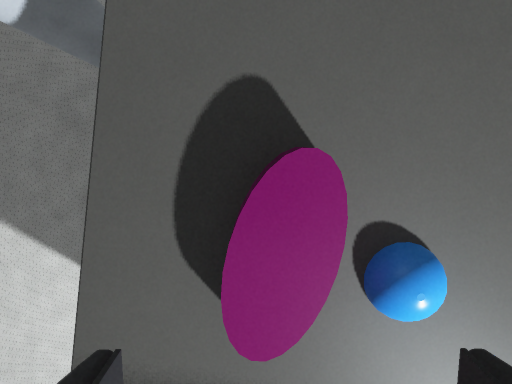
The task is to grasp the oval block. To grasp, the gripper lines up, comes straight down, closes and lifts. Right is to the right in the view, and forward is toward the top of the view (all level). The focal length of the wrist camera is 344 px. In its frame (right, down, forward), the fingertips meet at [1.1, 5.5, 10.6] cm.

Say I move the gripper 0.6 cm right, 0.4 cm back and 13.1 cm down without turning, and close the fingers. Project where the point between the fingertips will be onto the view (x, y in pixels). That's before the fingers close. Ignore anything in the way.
[281, 250]

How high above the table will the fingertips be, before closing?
3.4 cm

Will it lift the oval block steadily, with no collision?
Yes.

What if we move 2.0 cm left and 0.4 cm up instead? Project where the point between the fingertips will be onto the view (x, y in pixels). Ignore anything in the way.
[222, 377]

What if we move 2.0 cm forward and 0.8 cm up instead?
[293, 322]

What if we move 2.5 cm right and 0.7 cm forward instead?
[371, 348]

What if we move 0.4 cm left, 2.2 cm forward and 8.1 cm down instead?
[268, 232]

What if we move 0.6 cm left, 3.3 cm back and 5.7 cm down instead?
[266, 355]
